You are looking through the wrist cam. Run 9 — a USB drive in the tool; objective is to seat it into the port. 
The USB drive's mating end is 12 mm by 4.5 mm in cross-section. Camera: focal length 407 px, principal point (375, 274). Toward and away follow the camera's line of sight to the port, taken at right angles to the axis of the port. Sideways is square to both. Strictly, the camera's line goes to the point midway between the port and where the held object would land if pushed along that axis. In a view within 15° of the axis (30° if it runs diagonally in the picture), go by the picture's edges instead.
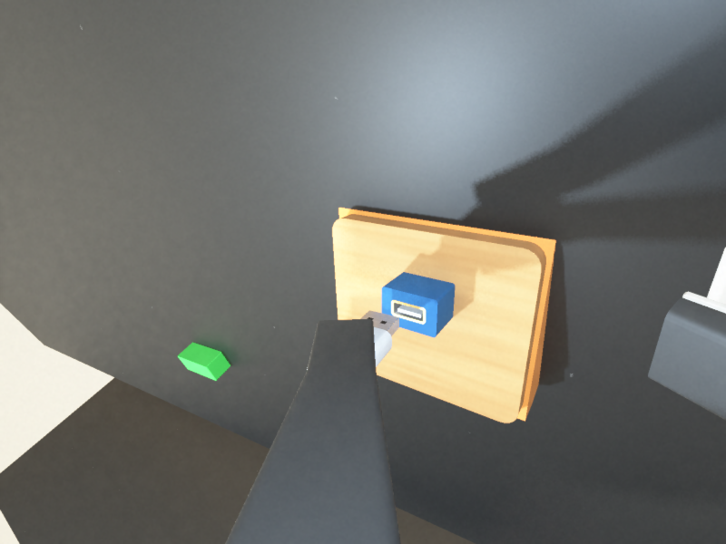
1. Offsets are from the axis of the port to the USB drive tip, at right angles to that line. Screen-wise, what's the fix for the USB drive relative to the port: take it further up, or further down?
Take it further down on the screen.

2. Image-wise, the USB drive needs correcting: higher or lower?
Lower

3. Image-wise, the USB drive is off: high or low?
High

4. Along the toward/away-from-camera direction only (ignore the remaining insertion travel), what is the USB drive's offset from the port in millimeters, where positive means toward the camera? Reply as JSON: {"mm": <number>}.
{"mm": -3.7}
